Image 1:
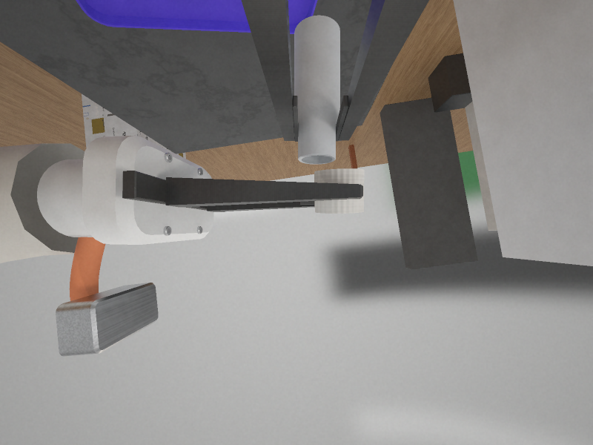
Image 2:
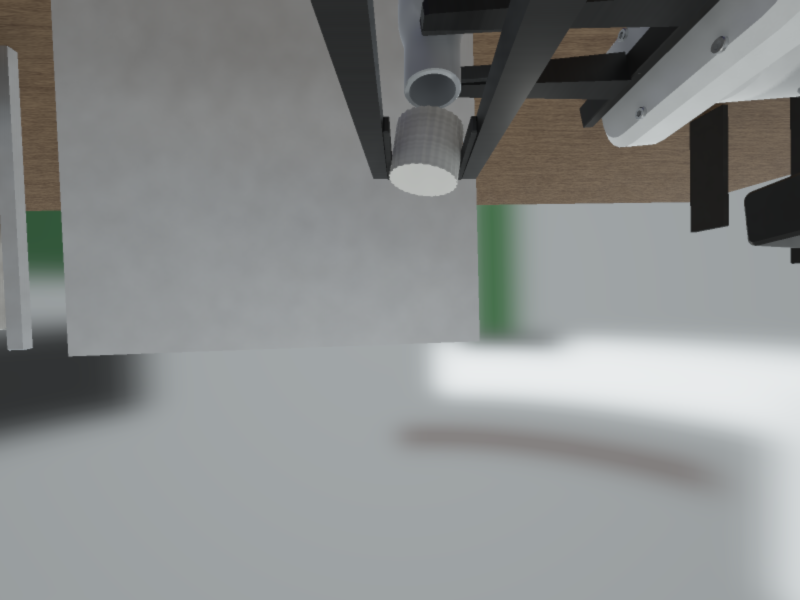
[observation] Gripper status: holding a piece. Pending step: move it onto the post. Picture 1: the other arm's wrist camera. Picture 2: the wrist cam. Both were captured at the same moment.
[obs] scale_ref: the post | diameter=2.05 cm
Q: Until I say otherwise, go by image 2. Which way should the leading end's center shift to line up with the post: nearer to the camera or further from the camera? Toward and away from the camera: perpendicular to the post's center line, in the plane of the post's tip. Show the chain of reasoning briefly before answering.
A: Image 2: leading end at (430, 128), post at (432, 91)
Image 1: leading end at (338, 171), post at (316, 159)
Let g be the gap along the axis, d the offset away from image 2's camera, and s the offset to the right in image 2
s ≈ -0.9 mm
In image 2 it looks 12.3 mm out along the axis: 0.78 g + 0.62 d = 12.3
In image 1 it looks 11.8 mm across the axis (right is positive): 0.99 d - 0.11 s = 11.8
Solving: g = 6.4 mm, d = 11.8 mm
Answer: nearer
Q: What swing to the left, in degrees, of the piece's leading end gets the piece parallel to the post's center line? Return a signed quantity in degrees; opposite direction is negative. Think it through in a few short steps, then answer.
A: Leading end at (430, 128)
20 mm back along its center line: (423, 176)
If it were straight, that would be at (430, 176)
The difference has a component of 7.0 px to the left
At about 2.6 px/mm, that's 7.0 / 2.6 = 2.7 mm
Its tail end leans asin(2.7 / 20) = 8° that way, so its leading end points to the right
Answer: 8
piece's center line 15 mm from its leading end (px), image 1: (338, 199)
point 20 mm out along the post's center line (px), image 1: (316, 196)
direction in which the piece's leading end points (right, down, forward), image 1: [-0.02, -0.99, -0.11]
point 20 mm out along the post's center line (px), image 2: (432, 143)
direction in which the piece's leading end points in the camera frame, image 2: [0.14, -0.98, 0.11]
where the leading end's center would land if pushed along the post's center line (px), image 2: (430, 113)
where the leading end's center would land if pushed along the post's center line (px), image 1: (338, 159)
